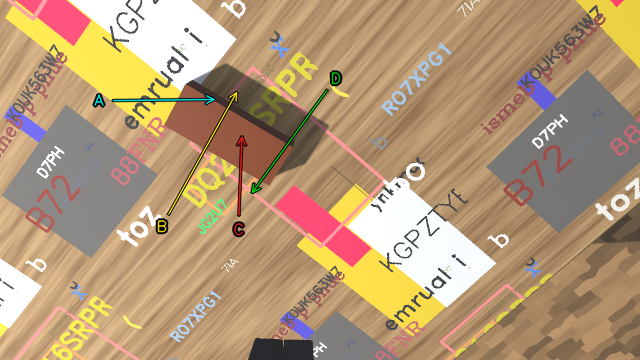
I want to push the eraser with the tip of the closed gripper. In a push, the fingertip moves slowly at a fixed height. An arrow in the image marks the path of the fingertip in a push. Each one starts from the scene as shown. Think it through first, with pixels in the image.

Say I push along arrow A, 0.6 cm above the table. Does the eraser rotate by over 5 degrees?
Center of mass: (231, 133)
Path: (113, 100) to (214, 99)
Looking along the push, its line passes 1.5 cm left of the center of mass.
Pushing on the left turns it clockwise.
Answer: Yes

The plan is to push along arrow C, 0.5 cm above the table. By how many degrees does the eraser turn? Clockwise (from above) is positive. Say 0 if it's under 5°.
Center of mass: (231, 133)
Path: (238, 215) to (241, 137)
Looking along the push, its line passes 0.5 cm right of the center of mass.
Pushing on the right turns it counterclockwise.
Answer: -30
